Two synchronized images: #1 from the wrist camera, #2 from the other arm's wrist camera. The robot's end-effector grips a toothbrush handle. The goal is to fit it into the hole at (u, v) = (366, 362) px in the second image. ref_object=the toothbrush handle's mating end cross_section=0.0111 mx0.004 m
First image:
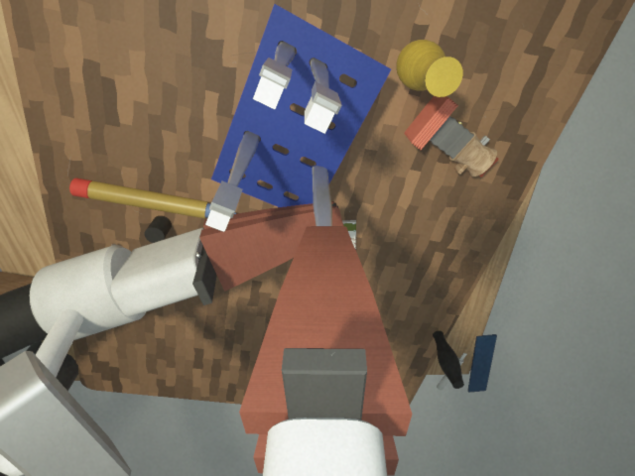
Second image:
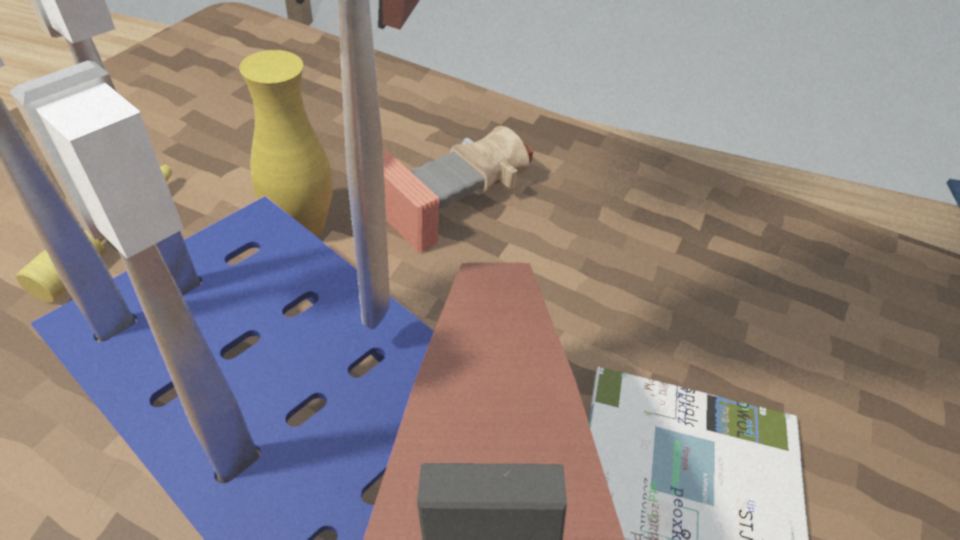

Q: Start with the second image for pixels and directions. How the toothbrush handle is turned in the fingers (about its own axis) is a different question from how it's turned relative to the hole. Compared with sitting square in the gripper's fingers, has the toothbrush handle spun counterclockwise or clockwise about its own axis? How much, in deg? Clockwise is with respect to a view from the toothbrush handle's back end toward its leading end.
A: 13° clockwise
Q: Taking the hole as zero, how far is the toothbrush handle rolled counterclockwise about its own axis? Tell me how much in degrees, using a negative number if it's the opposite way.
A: 14
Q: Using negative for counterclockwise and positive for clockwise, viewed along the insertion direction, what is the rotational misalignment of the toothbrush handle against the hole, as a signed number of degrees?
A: -14°
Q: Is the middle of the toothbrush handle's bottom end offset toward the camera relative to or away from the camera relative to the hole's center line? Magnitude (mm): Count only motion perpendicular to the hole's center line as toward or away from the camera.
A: 7 mm away
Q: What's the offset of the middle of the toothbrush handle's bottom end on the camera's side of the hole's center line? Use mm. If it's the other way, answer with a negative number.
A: -7
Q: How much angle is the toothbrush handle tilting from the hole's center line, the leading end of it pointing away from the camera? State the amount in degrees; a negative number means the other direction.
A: 0
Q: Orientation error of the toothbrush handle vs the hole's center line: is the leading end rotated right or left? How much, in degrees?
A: 0°
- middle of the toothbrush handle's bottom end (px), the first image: (319,167)
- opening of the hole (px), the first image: (308,162)
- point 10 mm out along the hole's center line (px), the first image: (308,167)
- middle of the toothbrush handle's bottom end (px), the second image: (376,321)
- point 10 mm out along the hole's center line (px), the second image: (364,342)
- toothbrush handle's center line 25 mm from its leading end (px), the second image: (372,263)
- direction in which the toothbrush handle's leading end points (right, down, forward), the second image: [-0.08, 0.67, 0.74]
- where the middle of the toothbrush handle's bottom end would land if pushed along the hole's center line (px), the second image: (378,341)
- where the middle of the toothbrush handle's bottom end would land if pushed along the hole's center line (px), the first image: (319,162)
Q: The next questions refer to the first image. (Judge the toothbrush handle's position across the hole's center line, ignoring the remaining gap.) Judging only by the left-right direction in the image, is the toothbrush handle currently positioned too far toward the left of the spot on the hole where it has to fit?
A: No
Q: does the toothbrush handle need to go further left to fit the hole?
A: yes
